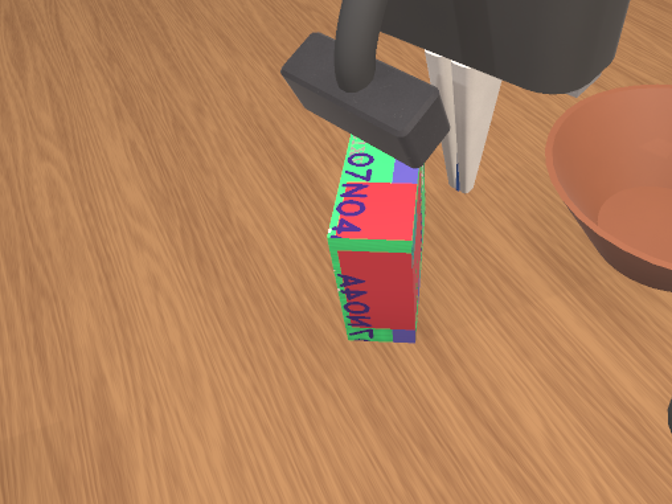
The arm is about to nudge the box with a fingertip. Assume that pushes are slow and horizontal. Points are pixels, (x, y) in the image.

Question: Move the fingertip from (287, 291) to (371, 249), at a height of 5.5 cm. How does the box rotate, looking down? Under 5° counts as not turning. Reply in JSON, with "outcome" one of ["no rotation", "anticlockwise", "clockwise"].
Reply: {"outcome": "anticlockwise"}
